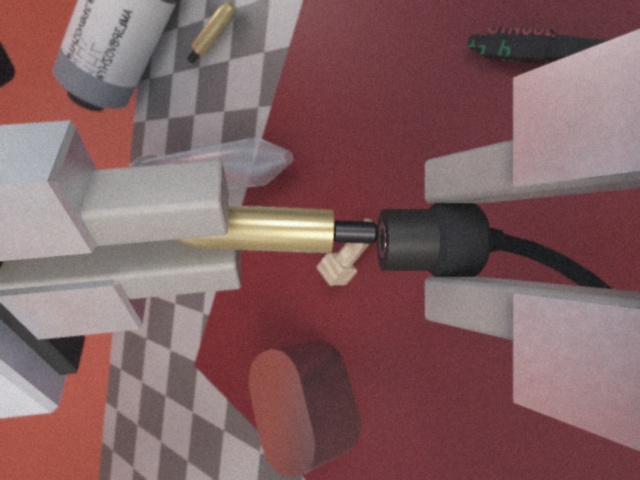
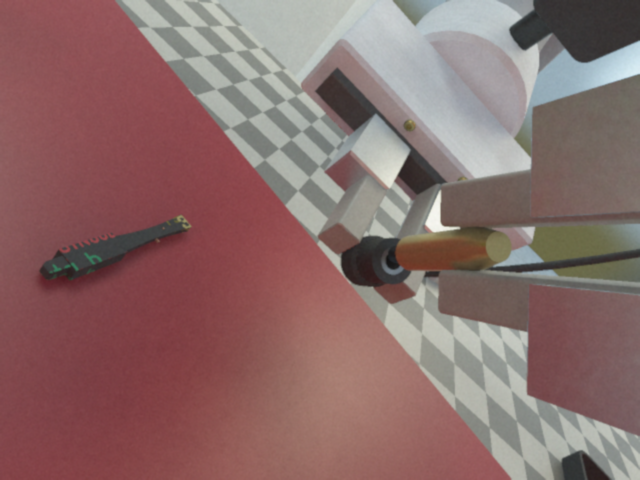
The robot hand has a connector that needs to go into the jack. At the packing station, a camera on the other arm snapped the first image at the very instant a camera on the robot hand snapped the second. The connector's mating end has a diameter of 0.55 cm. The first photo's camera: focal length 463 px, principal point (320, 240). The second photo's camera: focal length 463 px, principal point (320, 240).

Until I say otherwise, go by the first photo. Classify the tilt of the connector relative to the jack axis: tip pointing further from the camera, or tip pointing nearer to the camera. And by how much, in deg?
nearer, 1°

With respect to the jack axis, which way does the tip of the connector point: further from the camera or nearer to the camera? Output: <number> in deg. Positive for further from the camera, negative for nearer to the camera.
-1

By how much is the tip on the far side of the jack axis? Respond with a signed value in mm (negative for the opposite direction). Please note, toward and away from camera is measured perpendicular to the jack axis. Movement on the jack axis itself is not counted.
-1

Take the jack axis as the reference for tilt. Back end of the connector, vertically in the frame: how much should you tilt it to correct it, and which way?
2°, down

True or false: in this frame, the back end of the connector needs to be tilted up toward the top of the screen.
False

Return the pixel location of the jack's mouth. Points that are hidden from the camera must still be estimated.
(382, 239)

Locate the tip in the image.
(376, 232)

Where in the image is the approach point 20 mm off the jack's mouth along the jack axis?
(301, 239)

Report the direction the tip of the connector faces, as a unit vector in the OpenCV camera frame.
[1.00, 0.04, 0.04]

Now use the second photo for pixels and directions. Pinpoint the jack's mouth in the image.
(393, 260)

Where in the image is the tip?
(394, 254)

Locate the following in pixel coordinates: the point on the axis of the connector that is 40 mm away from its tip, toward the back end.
(471, 248)

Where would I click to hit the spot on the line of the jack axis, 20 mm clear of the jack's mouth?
(428, 260)

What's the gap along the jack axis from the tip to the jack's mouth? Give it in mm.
2 mm

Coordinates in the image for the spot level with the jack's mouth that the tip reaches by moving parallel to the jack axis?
(391, 254)

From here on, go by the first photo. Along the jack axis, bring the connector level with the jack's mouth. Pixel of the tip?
(383, 232)
